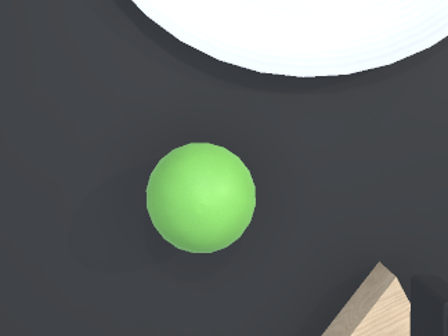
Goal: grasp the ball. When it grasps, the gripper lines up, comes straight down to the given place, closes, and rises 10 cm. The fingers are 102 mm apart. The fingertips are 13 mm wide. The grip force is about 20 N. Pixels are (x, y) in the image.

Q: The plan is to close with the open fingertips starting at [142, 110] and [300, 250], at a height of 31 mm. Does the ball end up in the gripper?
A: Yes.
